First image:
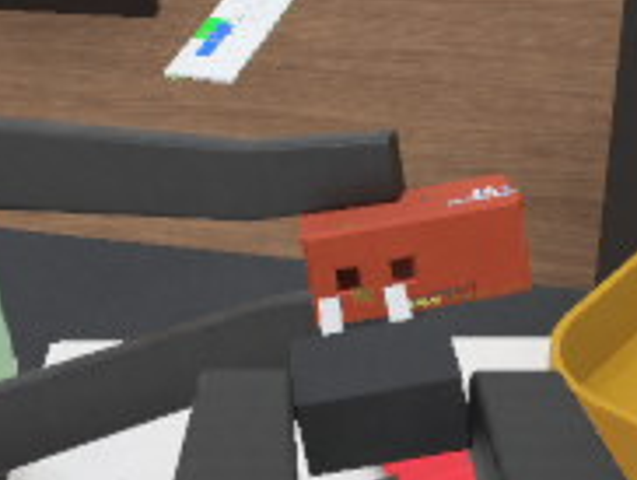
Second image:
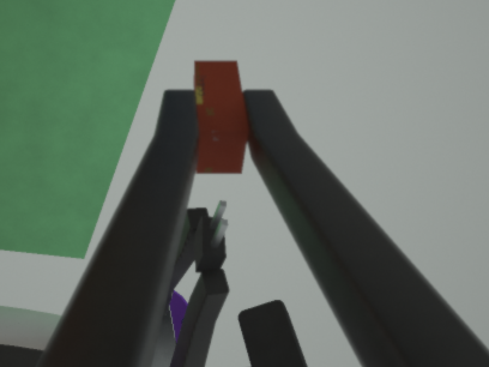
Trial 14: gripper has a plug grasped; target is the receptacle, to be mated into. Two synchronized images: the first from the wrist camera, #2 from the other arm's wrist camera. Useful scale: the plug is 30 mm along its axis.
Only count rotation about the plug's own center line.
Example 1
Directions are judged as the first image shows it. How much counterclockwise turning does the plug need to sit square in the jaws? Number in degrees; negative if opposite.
-12
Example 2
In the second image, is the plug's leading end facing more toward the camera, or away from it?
Toward
